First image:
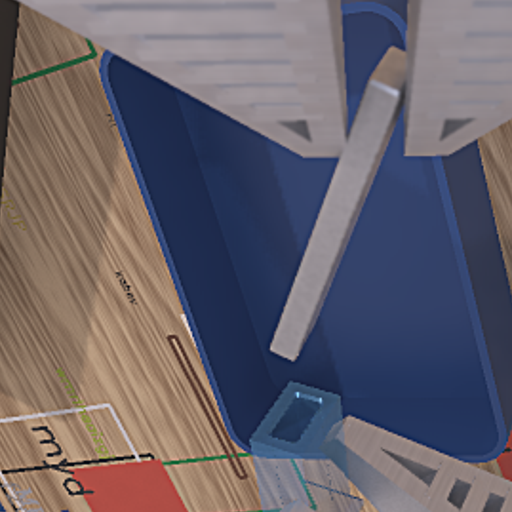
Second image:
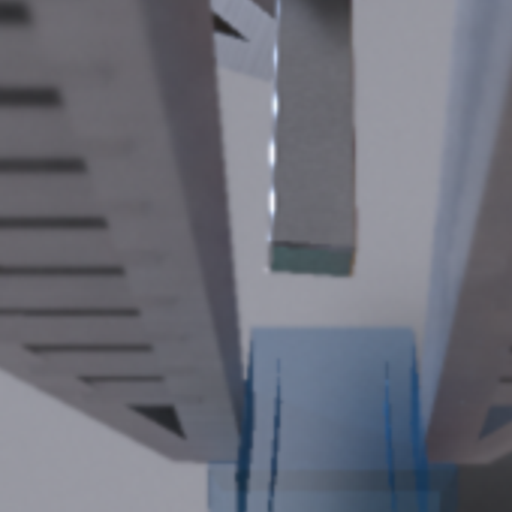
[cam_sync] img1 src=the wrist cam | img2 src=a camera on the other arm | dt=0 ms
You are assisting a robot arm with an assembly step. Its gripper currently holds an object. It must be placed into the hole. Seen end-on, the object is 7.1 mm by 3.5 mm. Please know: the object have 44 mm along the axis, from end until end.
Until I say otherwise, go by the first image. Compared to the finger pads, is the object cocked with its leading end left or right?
left
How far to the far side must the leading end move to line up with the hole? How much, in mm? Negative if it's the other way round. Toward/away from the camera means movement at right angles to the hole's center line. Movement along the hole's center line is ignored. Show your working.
The first image: leading end at (292, 337), hole at (295, 417)
The second image: leading end at (311, 262), hole at (332, 376)
Let g be the gap along the axis, d the offset away from the first image's camera, and s the offset to the right in the first image
s ≈ 1.0 mm
In the first image it looks 9.7 mm out along the axis: 0.69 g + 0.73 d = 9.7
In the second image it looks 9.3 mm out along the axis: 0.42 g - 0.5 d + 0.75 s = 9.3
Solving: g = 17.0 mm, d = -2.8 mm
Answer: 2.8
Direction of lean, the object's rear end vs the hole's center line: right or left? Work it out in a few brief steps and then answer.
Leading end at (292, 337)
30 mm back along its center line: (357, 169)
If it were straight, that would be at (265, 134)
The difference has a component of 84.7 px right
At about 9.3 px/mm, that's 84.7 / 9.3 = 9.1 mm
Its rear end leans asin(9.1 / 30) = 18° that way, so its leading end points left
Answer: right
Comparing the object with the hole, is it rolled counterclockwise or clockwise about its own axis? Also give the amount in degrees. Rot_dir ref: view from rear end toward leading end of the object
counterclockwise, 5 deg
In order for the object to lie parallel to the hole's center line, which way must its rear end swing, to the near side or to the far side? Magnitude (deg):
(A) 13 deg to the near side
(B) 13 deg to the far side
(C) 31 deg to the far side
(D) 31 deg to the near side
B
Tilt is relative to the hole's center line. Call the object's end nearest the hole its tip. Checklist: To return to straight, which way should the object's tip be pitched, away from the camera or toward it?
The tip should be pitched 13° toward the camera.
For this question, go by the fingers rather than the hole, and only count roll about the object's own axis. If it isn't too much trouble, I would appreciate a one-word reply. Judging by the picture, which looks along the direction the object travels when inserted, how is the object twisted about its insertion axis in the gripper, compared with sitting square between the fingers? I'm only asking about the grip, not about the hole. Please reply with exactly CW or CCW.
CW
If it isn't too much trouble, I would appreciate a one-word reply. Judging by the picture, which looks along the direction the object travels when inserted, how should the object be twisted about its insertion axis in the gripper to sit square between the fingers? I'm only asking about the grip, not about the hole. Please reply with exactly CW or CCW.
CCW
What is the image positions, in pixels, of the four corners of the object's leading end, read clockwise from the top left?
(290, 311), (315, 323), (293, 363), (268, 351)
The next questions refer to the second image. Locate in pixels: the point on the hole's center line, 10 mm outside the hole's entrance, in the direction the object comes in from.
(332, 322)
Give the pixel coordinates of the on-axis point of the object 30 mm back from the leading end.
(313, 43)
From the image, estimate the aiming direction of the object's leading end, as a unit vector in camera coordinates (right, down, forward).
[0.03, 0.76, -0.65]
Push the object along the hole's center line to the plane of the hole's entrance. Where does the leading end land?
(308, 347)
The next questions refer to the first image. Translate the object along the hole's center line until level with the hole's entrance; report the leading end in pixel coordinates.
(304, 430)
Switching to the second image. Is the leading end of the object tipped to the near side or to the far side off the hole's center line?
far side
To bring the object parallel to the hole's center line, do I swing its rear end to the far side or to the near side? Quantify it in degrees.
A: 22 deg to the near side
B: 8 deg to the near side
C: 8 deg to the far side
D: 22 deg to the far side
D
